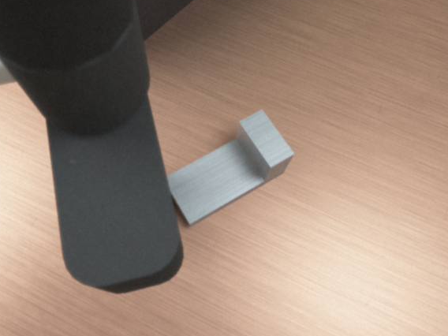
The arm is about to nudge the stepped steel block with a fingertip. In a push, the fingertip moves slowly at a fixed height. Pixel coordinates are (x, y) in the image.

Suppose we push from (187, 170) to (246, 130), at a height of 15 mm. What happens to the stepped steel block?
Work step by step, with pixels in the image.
In the image, it goes mostly right.
The center of mass is at (238, 164).
The push's line passes above the center of mass.
Pushing right, above the center of mass, turns it clockwise.
Answer: It slides, and turns clockwise by about 15° (seen from above).
